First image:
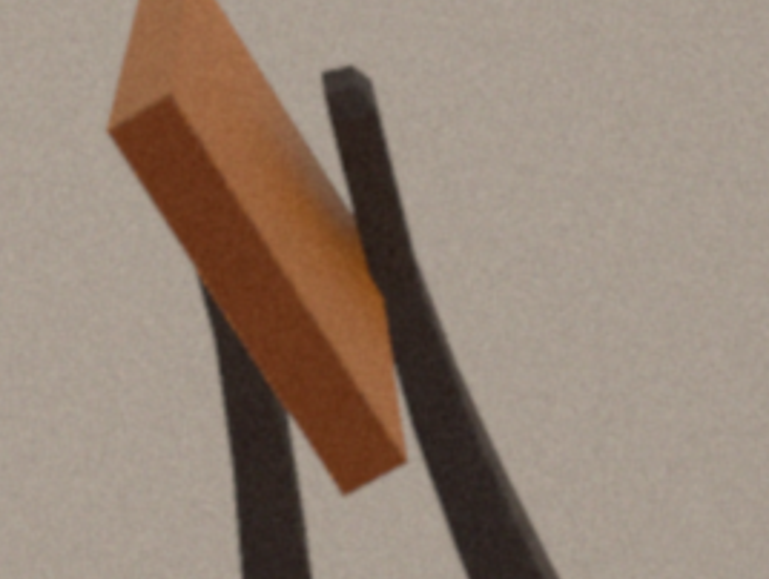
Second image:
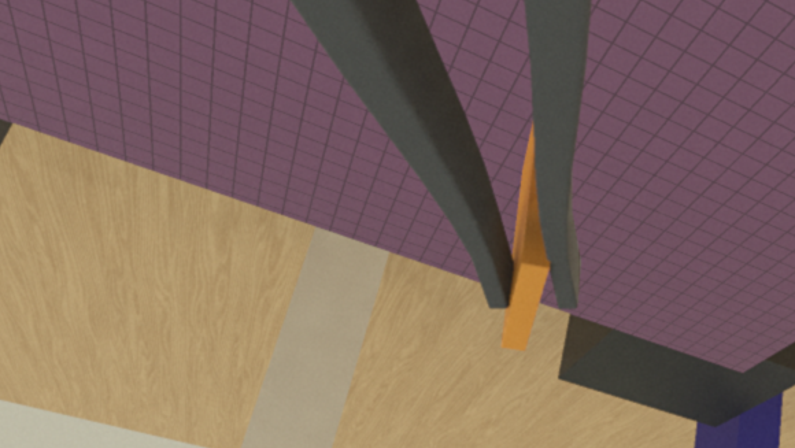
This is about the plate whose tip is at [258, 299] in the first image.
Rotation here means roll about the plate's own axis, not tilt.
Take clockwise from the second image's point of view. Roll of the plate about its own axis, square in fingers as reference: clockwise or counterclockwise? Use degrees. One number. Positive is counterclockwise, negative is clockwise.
-17.4

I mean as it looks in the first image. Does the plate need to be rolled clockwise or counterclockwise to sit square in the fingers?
clockwise

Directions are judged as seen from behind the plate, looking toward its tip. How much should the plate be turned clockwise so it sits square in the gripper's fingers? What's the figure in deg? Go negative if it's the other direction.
-17.4

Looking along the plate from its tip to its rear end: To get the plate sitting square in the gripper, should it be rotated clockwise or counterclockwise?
clockwise

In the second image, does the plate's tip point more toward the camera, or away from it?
away
